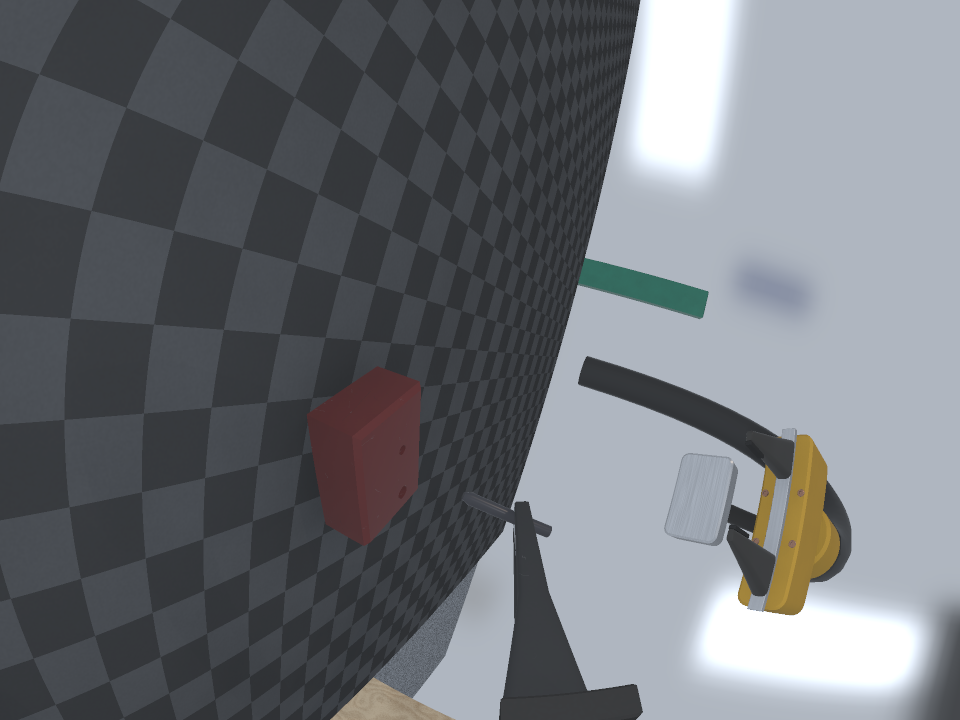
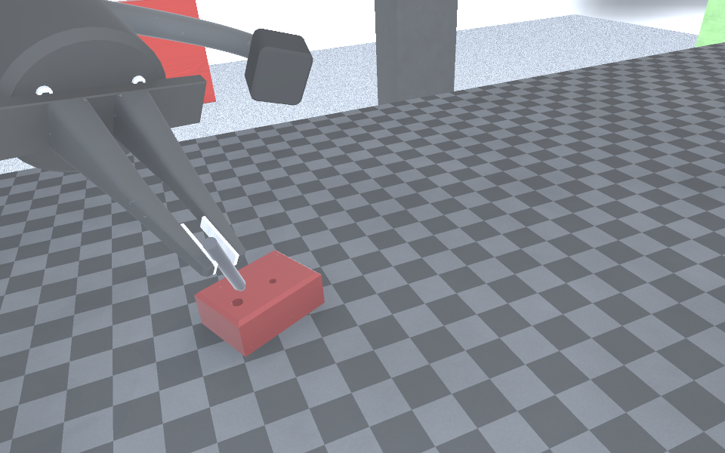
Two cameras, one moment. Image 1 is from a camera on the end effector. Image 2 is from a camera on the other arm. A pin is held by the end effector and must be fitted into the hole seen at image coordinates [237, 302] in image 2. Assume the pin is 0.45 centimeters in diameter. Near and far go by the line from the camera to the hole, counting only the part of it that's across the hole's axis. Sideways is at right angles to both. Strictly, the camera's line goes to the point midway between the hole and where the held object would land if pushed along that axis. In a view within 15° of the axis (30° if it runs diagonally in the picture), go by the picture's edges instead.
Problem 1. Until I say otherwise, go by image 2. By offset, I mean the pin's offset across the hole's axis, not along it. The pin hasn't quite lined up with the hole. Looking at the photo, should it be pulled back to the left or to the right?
It should be pulled back to the left.
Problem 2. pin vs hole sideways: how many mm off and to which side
2.7 mm, right
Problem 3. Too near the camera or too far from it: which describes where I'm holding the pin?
Too near the camera.
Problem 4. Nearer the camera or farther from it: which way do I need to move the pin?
Farther from it.
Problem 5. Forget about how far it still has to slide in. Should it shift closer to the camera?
No
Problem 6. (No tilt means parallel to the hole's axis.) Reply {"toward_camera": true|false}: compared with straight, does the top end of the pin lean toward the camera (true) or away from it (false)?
{"toward_camera": true}
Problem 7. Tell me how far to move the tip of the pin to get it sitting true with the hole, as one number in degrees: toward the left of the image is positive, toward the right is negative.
11°
